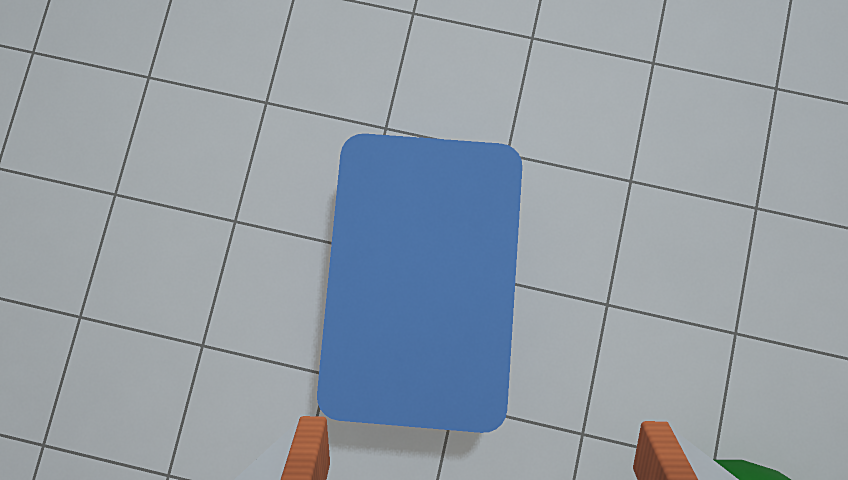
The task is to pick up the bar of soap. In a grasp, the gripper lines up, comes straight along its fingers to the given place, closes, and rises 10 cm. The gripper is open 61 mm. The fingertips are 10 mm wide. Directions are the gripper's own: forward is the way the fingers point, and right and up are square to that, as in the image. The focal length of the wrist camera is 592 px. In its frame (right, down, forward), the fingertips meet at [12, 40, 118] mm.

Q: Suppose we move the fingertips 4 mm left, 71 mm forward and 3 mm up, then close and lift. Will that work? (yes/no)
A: no
